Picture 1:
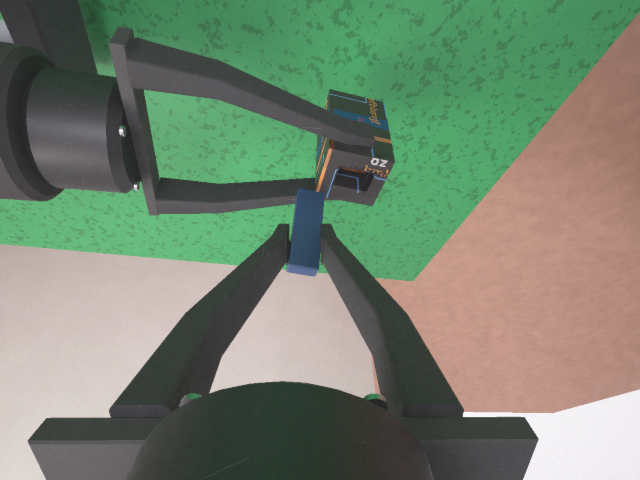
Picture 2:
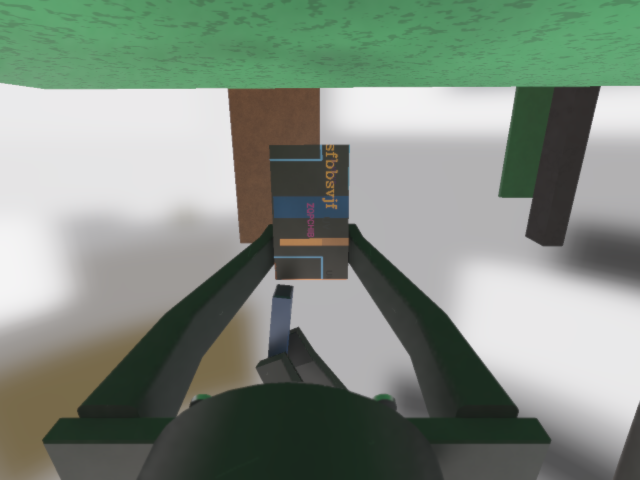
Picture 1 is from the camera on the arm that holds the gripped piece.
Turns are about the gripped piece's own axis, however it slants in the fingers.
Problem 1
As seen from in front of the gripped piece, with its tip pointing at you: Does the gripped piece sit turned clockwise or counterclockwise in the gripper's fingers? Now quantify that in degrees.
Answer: Counterclockwise, 13 deg
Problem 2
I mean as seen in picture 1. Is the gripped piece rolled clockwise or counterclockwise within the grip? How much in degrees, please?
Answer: Clockwise, 13 deg
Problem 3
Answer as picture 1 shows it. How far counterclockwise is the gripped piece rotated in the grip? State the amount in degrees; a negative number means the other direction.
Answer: -13
